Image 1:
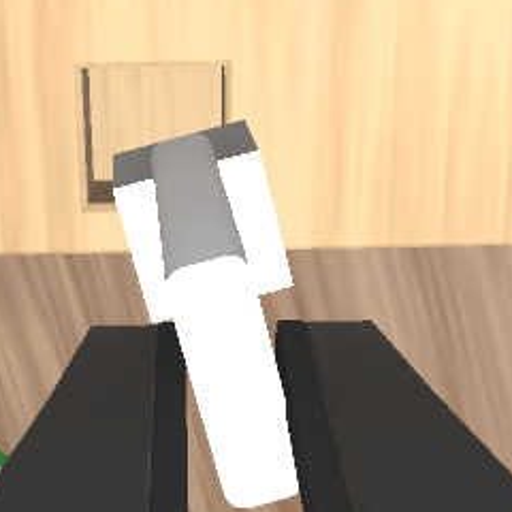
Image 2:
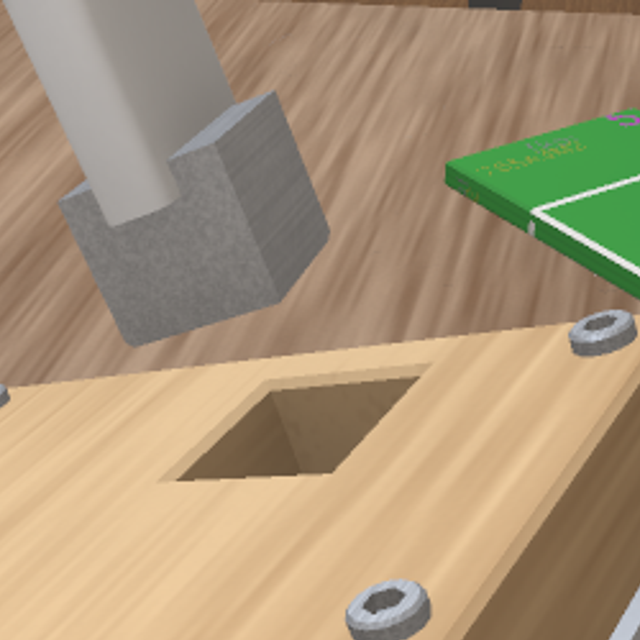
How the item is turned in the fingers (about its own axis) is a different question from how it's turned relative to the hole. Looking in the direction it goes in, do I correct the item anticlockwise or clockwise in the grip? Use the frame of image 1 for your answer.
clockwise

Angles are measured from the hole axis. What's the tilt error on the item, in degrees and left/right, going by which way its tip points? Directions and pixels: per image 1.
3° left

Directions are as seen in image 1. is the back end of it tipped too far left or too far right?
right

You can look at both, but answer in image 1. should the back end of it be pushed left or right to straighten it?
left

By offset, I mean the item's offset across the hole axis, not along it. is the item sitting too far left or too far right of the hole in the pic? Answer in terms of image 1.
too far right

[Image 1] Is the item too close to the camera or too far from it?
Too far

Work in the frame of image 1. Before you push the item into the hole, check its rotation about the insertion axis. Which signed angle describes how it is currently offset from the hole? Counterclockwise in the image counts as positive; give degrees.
+14°

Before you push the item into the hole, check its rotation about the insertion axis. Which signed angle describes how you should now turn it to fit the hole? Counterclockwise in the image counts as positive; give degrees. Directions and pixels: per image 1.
-14°
